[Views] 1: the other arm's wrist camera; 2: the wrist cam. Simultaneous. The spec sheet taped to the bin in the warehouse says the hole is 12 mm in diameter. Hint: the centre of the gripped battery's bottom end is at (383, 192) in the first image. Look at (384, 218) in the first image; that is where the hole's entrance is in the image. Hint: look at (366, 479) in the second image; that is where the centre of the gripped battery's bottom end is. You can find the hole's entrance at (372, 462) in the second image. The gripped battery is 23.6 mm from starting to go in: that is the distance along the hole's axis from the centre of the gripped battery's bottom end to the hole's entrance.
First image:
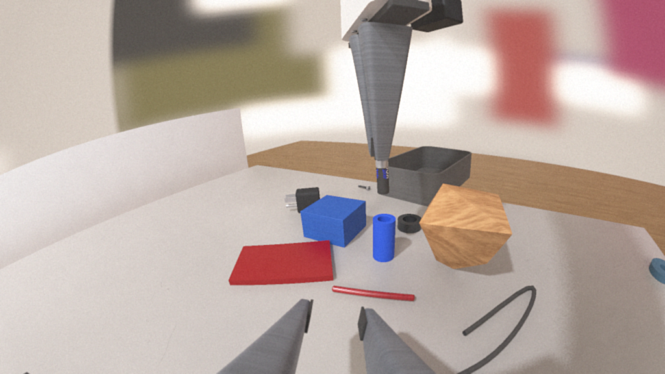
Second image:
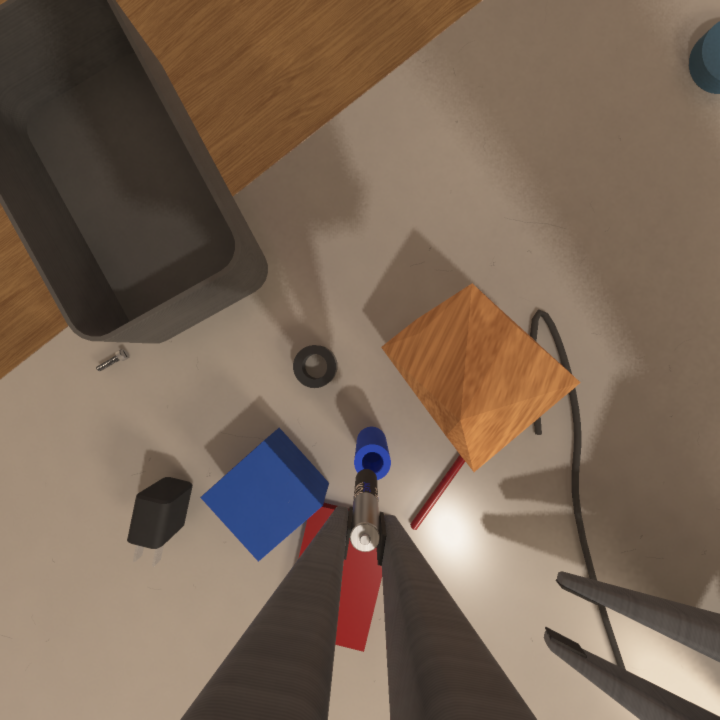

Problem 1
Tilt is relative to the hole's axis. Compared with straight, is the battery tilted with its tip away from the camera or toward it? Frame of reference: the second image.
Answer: It's tilted with its tip toward the camera.
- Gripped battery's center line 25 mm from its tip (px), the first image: (382, 164)
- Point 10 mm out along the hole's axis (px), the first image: (384, 208)
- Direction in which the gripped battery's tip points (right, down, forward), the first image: [0.11, 0.94, 0.33]
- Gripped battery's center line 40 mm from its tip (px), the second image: (365, 530)
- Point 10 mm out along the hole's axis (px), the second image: (372, 469)
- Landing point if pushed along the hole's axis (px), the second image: (366, 461)
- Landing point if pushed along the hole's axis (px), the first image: (383, 216)
